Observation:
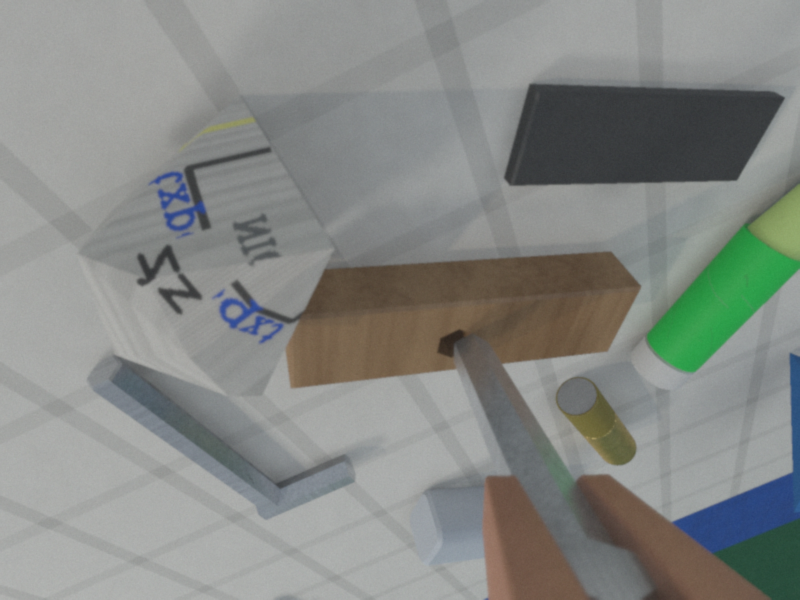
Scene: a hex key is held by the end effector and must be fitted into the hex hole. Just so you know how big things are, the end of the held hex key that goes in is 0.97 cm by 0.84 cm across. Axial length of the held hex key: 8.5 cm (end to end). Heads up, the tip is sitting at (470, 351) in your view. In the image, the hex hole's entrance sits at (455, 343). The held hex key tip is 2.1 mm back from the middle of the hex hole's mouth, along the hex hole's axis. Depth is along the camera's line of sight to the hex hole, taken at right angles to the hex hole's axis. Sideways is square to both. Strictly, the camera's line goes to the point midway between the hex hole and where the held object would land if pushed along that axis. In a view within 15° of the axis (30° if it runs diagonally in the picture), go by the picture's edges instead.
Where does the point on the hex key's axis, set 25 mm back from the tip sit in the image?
(491, 392)

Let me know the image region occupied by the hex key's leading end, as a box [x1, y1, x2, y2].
[455, 336, 485, 366]

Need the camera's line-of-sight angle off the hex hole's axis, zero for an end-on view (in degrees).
51

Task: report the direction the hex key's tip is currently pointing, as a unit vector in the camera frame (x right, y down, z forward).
[-0.04, -0.24, 0.97]

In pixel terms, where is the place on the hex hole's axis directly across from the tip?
(458, 349)

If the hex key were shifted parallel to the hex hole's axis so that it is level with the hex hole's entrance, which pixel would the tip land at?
(467, 345)

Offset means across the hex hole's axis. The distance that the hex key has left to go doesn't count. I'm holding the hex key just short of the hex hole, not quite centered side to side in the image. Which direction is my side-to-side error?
Rightward.

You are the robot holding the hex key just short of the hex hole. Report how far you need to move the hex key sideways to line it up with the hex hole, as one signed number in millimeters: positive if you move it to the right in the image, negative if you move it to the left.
-3 mm

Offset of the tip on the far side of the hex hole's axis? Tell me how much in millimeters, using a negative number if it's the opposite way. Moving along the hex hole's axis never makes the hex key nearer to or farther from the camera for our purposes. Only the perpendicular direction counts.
2

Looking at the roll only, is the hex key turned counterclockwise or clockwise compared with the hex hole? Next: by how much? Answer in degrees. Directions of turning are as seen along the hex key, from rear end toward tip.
2° counterclockwise

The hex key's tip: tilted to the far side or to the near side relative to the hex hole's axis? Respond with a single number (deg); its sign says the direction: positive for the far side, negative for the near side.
31

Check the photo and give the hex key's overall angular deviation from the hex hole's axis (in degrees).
31
